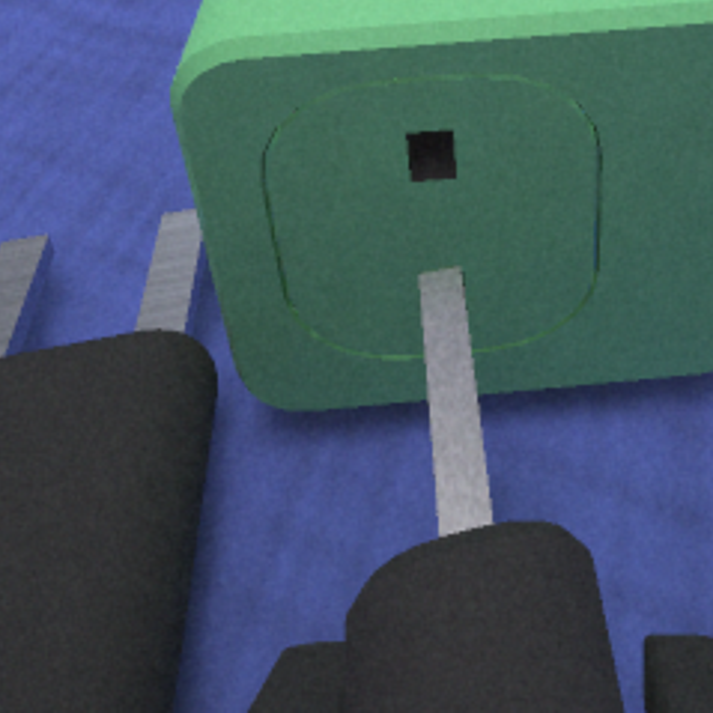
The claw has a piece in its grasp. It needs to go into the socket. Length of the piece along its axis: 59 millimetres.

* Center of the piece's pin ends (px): (444, 349)
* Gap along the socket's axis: 6.8 mm
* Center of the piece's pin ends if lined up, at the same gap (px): (438, 301)
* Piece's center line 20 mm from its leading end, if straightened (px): (448, 664)
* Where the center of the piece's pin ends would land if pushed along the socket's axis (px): (443, 274)
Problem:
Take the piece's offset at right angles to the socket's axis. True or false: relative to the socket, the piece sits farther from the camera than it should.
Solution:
True
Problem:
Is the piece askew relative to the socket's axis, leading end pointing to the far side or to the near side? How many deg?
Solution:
Near side, 2°
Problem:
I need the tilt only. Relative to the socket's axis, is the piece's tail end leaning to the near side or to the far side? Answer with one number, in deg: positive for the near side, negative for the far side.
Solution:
-2
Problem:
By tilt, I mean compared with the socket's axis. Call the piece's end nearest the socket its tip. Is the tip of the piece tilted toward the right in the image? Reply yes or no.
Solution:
no
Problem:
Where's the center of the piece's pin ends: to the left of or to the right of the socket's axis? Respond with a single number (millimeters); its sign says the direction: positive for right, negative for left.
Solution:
0.5
